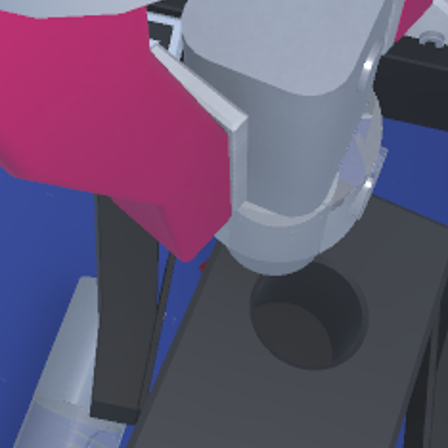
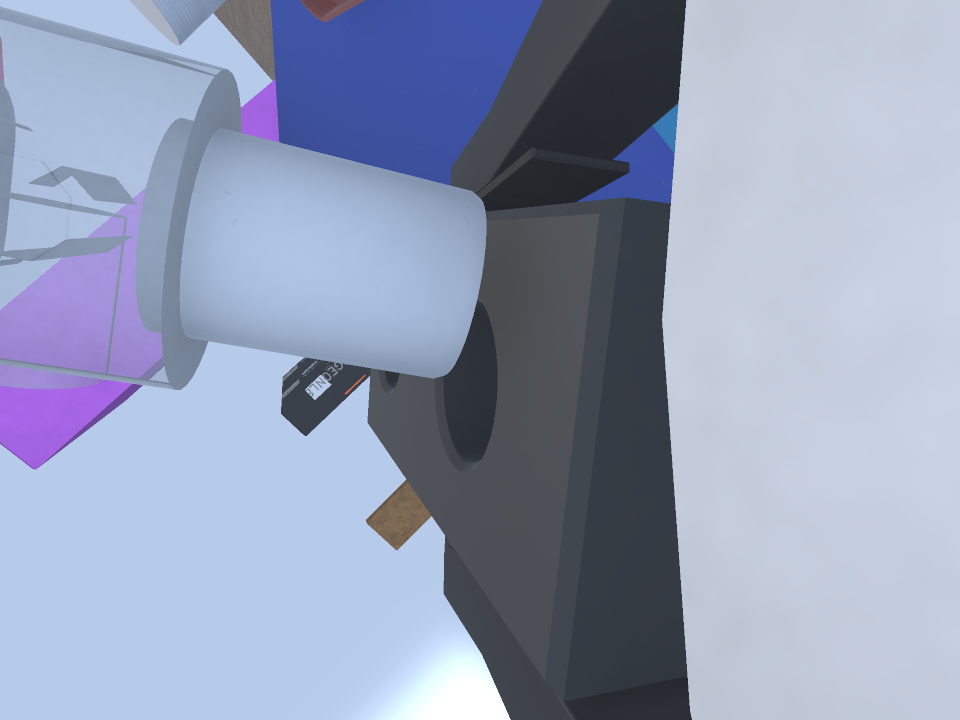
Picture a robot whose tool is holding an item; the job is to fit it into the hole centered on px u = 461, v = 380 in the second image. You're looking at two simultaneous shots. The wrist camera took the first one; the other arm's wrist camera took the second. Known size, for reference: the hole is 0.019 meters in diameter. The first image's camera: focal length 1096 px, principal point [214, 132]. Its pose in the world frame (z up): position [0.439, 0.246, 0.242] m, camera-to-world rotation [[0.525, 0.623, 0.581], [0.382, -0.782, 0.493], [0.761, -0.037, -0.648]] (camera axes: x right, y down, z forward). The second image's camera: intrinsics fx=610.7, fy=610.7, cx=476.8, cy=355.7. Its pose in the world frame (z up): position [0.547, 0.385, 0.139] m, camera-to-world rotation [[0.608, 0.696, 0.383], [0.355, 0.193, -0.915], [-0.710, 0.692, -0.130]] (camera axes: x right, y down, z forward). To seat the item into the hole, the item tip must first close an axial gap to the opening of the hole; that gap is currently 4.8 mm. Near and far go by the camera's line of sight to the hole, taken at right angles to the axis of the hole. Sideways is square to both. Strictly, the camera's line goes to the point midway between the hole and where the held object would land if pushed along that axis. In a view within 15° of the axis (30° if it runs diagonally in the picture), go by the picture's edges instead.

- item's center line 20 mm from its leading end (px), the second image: [237, 241]
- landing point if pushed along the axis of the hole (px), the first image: [268, 237]
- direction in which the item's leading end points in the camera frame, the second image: [0.95, 0.17, 0.26]
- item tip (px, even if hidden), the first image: [273, 226]
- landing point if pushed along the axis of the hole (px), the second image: [503, 290]
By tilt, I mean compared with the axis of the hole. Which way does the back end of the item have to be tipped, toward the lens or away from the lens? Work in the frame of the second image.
Toward the lens
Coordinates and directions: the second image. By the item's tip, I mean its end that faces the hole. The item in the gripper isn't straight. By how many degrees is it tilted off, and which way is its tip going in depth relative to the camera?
7°, tip toward the camera
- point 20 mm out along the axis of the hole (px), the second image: [280, 379]
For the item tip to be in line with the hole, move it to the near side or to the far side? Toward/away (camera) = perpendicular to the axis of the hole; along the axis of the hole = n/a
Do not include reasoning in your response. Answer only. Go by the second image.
far side
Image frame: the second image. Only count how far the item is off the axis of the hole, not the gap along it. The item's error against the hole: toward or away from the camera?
Toward
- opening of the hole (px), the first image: [309, 310]
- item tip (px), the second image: [457, 287]
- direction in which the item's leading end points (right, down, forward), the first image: [0.02, 0.41, 0.91]
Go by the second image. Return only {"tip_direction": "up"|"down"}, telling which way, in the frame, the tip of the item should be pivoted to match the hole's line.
{"tip_direction": "up"}
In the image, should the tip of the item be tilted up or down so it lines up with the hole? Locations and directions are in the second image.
up
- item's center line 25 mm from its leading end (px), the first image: [278, 171]
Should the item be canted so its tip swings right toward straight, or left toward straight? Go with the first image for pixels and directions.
Left
